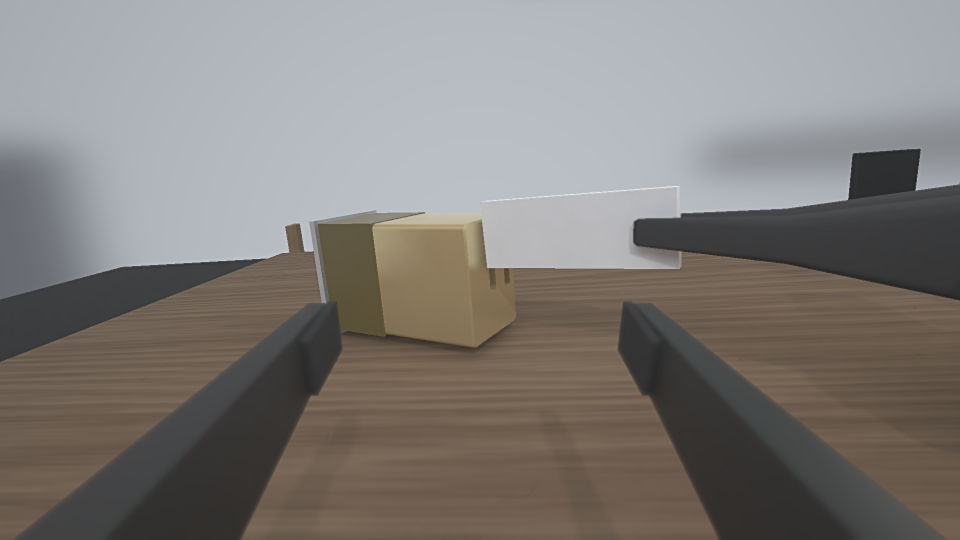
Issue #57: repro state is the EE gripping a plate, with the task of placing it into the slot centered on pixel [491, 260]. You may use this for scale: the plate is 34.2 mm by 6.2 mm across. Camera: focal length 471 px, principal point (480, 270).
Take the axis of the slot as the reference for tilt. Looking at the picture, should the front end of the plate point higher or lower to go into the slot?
higher
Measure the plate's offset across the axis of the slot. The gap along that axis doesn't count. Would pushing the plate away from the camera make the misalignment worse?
No
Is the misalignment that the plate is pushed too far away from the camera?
No
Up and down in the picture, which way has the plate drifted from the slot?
Up
